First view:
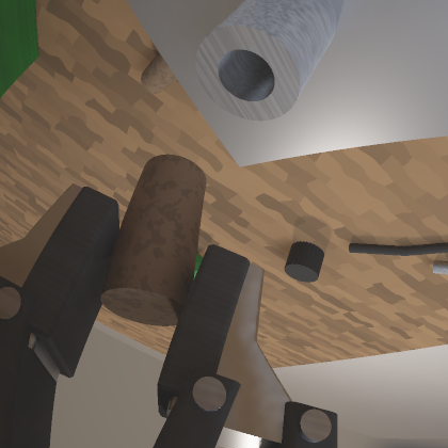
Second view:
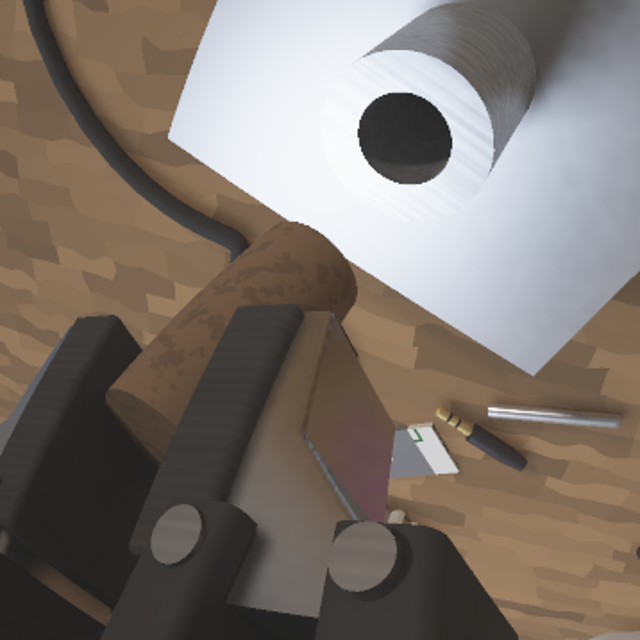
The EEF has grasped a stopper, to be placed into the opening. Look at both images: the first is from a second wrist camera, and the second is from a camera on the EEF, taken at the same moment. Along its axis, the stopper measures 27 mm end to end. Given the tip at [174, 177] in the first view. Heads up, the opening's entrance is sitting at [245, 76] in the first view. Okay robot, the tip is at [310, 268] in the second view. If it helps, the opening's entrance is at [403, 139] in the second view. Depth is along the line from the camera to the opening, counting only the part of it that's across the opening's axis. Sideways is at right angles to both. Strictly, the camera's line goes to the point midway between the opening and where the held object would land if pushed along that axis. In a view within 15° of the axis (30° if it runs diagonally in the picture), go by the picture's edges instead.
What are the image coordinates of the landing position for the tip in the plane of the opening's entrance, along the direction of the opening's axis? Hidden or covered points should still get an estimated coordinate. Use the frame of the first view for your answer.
[243, 73]
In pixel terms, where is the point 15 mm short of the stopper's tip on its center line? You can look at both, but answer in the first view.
[157, 244]
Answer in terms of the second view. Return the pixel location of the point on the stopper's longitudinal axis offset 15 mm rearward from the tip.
[233, 359]
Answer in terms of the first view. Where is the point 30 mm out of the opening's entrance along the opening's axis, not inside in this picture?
[188, 163]
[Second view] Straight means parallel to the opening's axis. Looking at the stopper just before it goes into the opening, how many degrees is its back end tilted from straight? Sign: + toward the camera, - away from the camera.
-12°
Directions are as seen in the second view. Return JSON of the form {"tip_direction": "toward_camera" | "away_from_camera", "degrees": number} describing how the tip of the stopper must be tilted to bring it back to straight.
{"tip_direction": "away_from_camera", "degrees": 12}
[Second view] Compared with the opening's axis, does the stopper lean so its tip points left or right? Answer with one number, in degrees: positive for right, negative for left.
+5
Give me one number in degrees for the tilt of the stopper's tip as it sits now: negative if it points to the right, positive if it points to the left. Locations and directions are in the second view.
-5°
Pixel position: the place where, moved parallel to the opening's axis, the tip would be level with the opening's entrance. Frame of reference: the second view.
[409, 142]
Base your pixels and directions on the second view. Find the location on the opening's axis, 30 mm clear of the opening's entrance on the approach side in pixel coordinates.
[319, 243]
